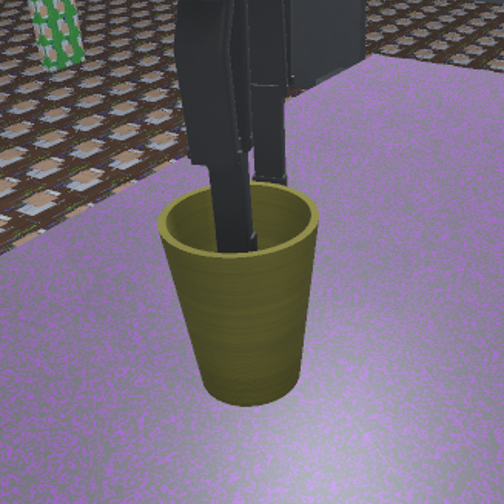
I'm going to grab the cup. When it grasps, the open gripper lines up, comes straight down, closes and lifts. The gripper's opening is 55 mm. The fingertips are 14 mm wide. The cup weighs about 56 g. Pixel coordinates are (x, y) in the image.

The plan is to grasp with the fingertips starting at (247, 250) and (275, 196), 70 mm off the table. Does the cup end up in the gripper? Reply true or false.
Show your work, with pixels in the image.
Way in: clear.
The fingers overlap it by 19 mm from their tips.
Width at the pads: 6 mm
Once gripped, the pads press on it about 10° from head-on.
Weight: about 56 g
Center of mass: (245, 303), 32 mm horizontally from the middle of where it's gripped
The pads can hold that.
Answer: true
